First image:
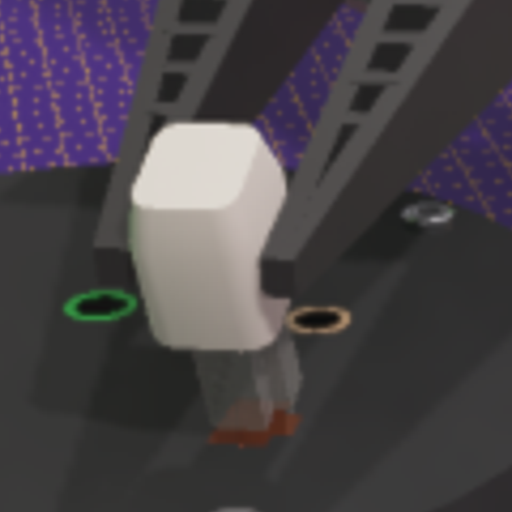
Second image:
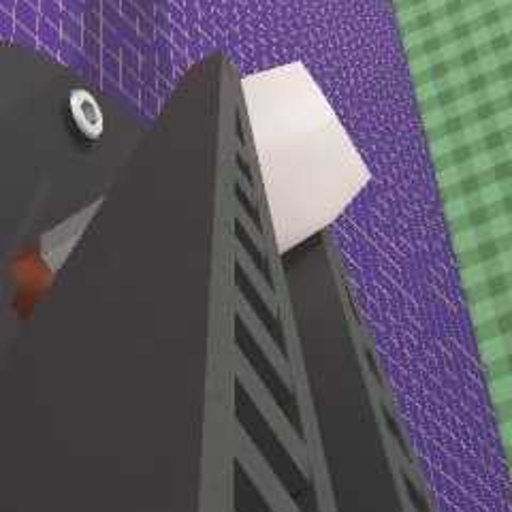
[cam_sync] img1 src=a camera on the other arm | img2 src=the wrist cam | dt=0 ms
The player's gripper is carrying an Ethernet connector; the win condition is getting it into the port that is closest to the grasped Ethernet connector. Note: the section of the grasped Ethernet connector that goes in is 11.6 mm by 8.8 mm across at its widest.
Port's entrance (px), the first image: (250, 421)
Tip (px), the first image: (251, 394)
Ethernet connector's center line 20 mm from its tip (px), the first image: (220, 266)
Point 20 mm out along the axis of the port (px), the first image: (239, 261)
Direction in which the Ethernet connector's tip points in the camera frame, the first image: [0.17, 0.78, 0.61]
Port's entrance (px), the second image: (44, 294)
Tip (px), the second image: (65, 286)
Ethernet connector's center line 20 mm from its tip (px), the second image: (221, 188)
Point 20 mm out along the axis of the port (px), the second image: (196, 227)
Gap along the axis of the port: 3 mm
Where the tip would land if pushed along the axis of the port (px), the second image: (41, 297)
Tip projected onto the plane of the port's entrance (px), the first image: (253, 419)

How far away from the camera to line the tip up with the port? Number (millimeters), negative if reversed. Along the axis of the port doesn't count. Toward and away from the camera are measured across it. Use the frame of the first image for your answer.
-1

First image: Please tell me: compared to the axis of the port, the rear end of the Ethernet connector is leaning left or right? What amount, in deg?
7° left

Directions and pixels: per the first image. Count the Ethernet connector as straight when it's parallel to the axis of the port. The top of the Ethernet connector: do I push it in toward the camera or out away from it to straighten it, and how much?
Out away from the camera, 19 degrees

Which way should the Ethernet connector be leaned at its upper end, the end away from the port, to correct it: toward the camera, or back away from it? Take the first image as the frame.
Back away from it

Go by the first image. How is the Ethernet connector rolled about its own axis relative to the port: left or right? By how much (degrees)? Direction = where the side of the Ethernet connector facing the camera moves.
0°

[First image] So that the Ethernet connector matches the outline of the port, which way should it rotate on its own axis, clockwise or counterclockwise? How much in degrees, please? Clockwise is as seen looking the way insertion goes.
0°
